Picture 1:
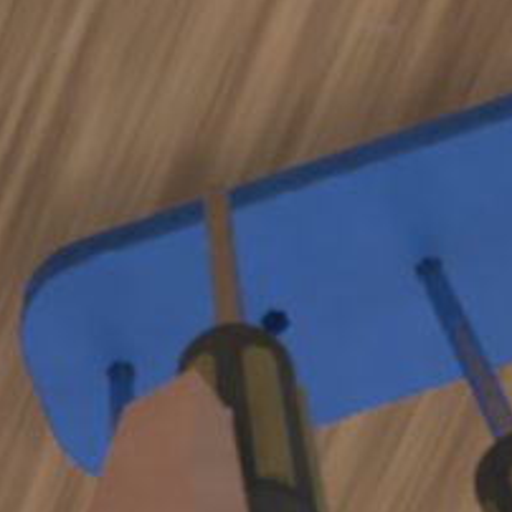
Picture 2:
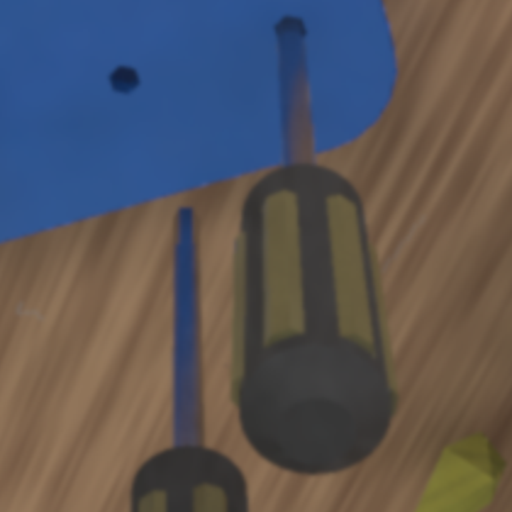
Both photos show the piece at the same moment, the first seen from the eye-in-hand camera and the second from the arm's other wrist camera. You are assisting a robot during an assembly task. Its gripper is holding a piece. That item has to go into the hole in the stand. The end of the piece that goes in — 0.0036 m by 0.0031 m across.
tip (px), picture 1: (215, 192)
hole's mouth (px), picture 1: (274, 322)
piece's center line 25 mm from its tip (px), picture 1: (222, 256)
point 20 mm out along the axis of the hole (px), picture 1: (291, 389)
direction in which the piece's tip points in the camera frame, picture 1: [-0.02, -0.22, 0.97]
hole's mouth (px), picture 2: (124, 79)
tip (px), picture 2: (186, 216)
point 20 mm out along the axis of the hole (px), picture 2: (113, 139)
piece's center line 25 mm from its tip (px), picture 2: (187, 313)
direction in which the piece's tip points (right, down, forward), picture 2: [0.01, -0.48, 0.88]
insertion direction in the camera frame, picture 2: [0.05, -0.43, 0.90]
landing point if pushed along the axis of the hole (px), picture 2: (186, 215)
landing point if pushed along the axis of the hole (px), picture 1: (215, 191)
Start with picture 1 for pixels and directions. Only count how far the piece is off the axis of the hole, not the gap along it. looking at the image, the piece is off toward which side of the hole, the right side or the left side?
the left side
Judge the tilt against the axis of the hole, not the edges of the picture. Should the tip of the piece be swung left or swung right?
It should be swung left.
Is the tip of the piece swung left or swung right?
It's swung right.
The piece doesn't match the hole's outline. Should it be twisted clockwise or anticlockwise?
clockwise
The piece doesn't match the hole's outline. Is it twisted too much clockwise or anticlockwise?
anticlockwise
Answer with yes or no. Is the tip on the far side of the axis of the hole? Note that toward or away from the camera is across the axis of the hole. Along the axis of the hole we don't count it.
no
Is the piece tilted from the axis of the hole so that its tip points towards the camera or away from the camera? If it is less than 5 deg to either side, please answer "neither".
neither
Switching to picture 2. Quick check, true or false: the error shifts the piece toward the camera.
False
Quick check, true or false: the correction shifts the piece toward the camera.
True
